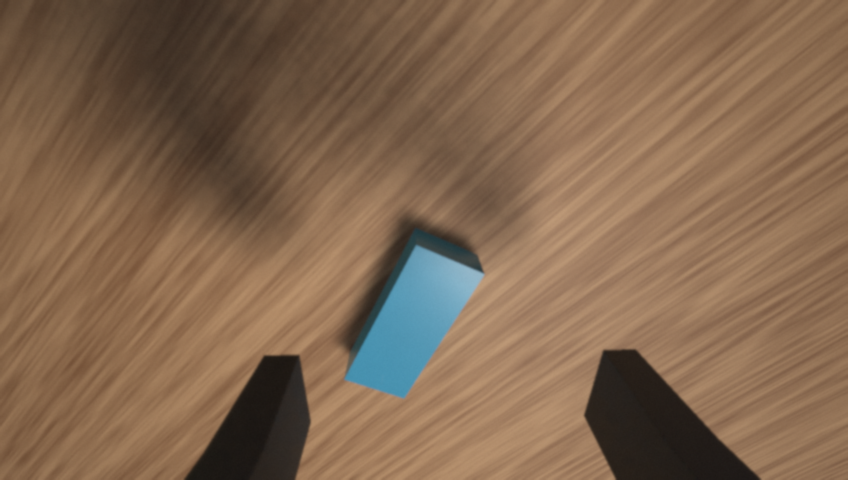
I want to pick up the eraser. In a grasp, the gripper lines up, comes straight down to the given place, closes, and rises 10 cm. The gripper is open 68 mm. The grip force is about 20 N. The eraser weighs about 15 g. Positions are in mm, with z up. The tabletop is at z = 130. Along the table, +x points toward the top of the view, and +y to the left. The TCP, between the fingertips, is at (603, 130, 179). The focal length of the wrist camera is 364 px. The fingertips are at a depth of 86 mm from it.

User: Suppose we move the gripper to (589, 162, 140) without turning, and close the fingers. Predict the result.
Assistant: A finger hits the eraser on the way in.

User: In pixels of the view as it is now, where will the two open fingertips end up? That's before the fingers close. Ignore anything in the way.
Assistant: (244, 332) and (443, 329)

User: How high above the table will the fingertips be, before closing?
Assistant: 10 mm
